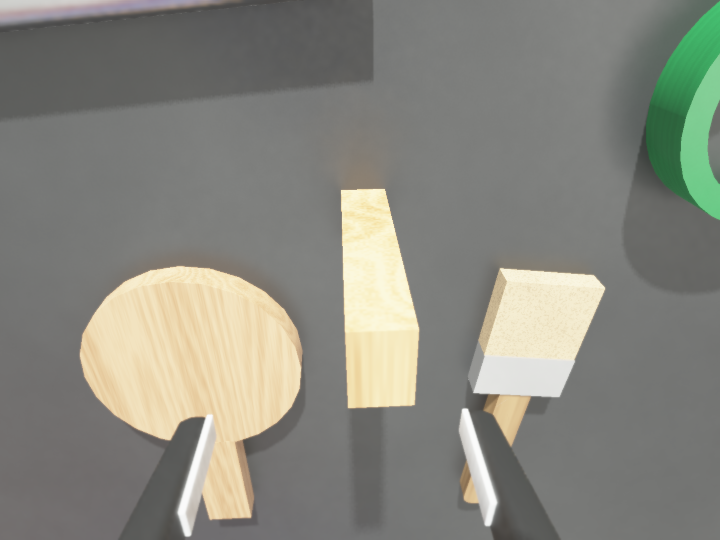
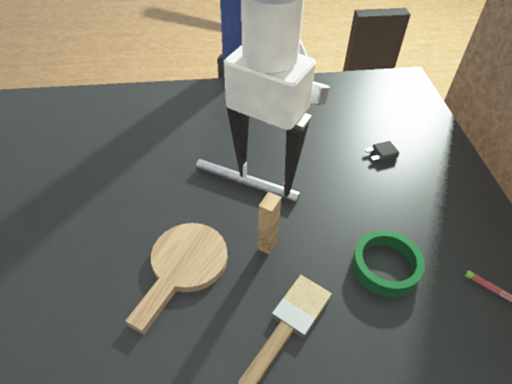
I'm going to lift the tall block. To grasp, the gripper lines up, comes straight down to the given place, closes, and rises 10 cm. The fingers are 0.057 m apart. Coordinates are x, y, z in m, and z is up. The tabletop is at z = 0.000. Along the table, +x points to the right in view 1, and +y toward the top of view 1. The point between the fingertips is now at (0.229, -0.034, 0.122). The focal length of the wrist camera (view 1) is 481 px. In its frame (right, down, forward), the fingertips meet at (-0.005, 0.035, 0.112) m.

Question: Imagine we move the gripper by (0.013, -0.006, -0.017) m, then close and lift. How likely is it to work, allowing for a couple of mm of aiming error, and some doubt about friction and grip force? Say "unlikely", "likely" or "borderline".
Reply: unlikely

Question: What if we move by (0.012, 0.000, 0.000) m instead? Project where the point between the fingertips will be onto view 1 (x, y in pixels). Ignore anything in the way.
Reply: (390, 420)

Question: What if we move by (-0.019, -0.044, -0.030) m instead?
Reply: (283, 447)

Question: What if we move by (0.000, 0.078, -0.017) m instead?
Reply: (328, 43)

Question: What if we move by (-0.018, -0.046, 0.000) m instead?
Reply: (278, 538)

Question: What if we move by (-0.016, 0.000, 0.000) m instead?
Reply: (271, 424)

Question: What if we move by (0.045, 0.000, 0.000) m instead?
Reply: (530, 415)

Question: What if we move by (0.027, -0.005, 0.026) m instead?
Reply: (478, 538)

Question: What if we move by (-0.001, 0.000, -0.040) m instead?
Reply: (334, 319)
